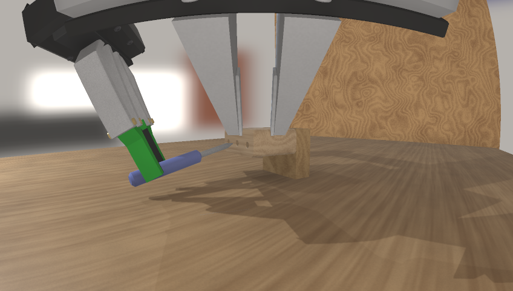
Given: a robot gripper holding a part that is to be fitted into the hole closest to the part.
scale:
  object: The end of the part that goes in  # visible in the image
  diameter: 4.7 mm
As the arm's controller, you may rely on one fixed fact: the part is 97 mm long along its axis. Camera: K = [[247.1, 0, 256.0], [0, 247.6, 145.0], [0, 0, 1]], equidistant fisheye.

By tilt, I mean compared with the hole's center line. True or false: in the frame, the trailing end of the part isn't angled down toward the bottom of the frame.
False
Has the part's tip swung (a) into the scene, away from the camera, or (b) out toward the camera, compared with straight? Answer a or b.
a
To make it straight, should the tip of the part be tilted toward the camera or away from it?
The tip should be tilted 11.0° toward the camera.
